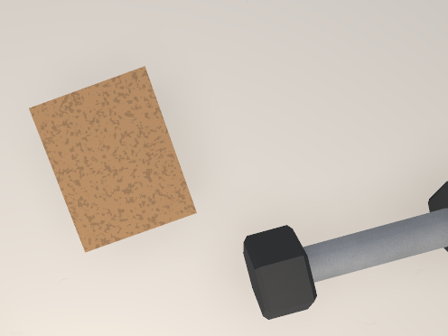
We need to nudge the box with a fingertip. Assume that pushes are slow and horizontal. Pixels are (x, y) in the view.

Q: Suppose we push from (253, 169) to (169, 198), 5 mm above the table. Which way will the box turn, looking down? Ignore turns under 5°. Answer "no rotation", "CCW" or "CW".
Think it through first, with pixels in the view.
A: In the view, it goes mostly left.
The center of mass is at (119, 160). Projected to the push's height, it's at (123, 159).
The push's line passes below the center of mass.
Pushing left, below the center of mass, turns it clockwise.
Answer: CW
